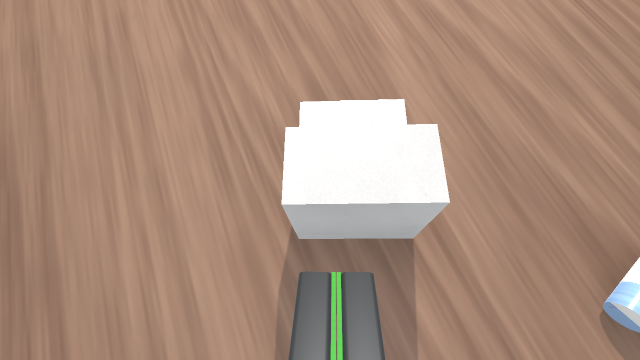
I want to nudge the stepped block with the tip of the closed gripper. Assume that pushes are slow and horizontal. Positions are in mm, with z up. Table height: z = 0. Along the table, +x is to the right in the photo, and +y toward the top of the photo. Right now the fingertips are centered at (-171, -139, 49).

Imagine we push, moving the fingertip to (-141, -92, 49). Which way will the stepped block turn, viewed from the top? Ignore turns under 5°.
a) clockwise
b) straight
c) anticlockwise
c
